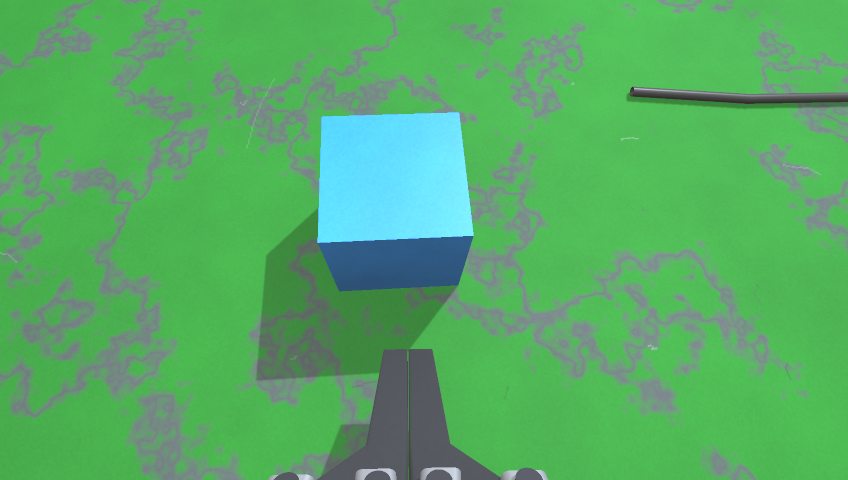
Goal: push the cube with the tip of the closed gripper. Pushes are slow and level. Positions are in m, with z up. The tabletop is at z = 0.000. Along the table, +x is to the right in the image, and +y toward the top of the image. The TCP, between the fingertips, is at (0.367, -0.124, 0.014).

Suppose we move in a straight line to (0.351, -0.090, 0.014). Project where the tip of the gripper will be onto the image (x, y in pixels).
(351, 260)

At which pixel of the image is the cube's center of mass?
(395, 207)

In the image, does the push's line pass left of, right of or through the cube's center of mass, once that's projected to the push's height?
Left of it

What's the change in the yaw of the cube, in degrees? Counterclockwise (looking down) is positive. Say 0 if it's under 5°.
-19

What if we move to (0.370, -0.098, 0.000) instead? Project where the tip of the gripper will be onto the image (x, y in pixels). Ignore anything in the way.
(416, 303)

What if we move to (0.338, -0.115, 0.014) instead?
(298, 348)

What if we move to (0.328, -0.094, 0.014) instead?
(269, 274)
